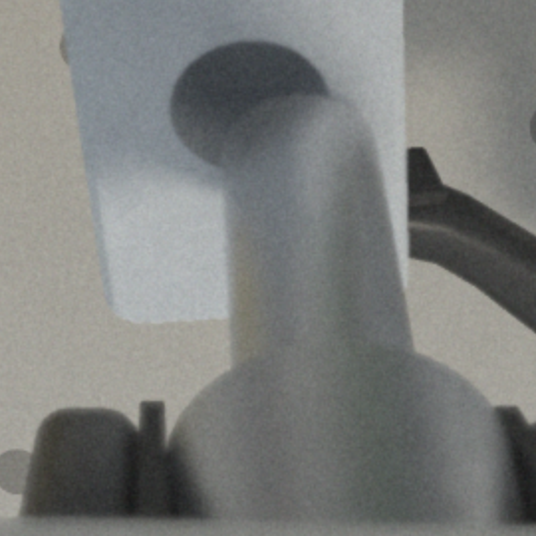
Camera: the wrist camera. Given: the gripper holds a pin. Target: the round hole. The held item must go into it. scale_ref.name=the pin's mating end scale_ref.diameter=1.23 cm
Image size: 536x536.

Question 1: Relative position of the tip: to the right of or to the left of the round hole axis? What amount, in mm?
3.5 mm right
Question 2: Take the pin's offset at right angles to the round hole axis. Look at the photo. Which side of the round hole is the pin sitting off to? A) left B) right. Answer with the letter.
B
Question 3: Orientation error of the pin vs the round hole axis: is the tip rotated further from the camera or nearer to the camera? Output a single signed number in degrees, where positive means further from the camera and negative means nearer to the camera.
0
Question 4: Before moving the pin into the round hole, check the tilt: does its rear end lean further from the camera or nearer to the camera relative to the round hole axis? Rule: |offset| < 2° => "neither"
neither
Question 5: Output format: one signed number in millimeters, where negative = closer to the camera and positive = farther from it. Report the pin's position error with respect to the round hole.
4.5
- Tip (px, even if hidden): [298, 154]
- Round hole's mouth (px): [249, 107]
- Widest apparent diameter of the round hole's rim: 160 px
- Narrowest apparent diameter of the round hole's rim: 130 px
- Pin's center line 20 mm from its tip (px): [318, 326]
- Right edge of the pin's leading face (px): [369, 147]
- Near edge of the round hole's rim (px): [242, 41]
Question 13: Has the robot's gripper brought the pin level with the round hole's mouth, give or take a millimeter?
Yes
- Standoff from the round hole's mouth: 0.5 mm
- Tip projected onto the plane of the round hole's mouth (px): [298, 150]
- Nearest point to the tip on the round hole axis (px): [250, 111]
